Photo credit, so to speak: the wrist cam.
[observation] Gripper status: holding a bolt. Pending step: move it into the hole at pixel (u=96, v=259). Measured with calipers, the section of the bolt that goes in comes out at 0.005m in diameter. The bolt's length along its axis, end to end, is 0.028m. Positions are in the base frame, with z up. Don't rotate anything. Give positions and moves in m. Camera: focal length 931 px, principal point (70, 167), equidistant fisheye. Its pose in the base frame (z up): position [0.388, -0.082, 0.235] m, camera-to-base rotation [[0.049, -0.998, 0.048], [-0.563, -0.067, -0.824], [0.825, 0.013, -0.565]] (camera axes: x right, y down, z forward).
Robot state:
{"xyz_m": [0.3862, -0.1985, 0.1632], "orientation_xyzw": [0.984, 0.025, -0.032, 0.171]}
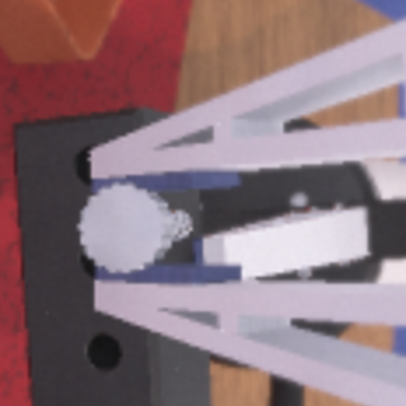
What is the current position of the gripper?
[0.3862, -0.1985, 0.1632]

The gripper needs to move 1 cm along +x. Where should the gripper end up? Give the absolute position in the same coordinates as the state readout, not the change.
[0.3962, -0.1985, 0.1632]

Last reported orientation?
[0.984, 0.025, -0.032, 0.171]
